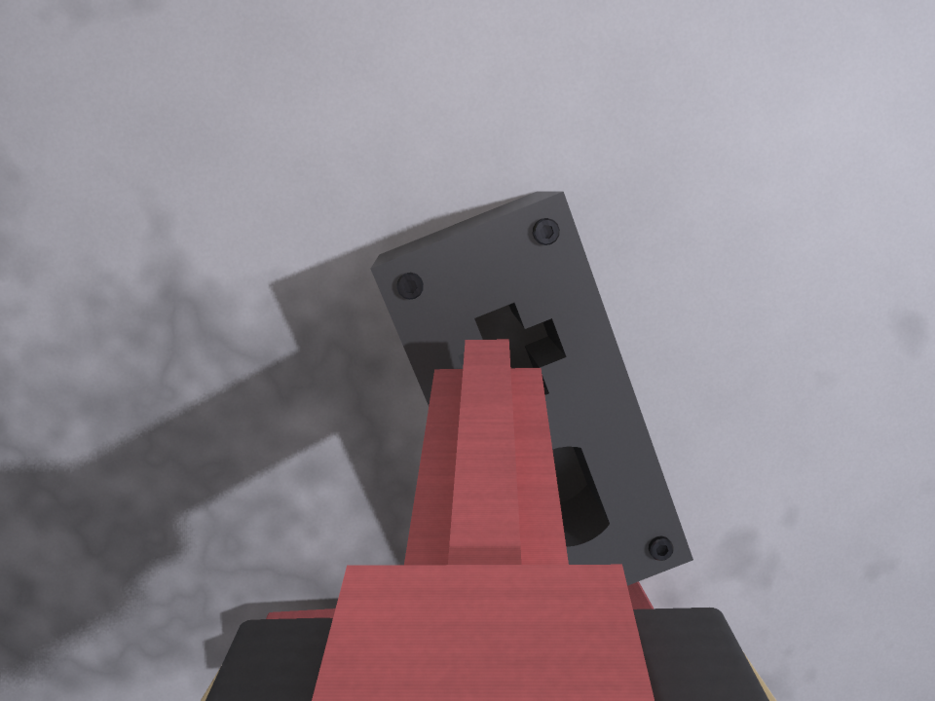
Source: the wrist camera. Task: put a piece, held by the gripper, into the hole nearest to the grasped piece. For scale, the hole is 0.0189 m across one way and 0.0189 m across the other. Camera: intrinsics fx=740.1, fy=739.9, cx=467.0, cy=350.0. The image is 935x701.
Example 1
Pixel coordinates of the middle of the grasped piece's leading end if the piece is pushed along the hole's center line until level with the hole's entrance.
x=483, y=372
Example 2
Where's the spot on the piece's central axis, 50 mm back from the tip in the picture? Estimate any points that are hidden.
x=486, y=589
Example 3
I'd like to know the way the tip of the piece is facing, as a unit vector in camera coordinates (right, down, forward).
[0.03, -0.42, 0.91]
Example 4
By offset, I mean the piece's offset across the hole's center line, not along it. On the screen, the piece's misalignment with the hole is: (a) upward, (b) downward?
(b) downward
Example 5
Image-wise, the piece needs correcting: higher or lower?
Higher
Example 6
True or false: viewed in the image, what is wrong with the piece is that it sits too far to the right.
False
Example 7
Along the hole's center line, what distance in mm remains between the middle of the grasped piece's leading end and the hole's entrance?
Can't tell exactly when looking along the axis: probably 3 to 18 mm. A look from the side would settle it.
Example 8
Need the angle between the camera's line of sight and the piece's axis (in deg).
27 deg
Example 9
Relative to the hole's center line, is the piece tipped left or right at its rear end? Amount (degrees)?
left, 5 deg
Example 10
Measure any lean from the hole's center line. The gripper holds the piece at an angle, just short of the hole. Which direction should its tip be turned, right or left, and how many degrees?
Left, 5 degrees
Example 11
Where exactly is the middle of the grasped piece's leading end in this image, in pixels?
x=488, y=386
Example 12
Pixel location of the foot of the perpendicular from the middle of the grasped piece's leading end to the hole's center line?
x=519, y=368
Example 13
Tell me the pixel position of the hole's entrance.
x=512, y=356
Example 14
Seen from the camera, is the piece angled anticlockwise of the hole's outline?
No
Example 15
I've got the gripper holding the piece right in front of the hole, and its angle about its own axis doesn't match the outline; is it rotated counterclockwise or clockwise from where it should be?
It's rotated 20° clockwise from where it should be.
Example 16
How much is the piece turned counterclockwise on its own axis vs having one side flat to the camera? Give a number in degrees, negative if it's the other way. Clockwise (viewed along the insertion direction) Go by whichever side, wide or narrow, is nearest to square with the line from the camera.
1
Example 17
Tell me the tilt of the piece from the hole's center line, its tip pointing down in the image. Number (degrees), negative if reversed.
-12
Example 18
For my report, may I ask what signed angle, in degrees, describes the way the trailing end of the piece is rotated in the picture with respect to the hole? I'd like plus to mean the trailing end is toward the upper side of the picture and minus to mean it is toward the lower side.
-12°
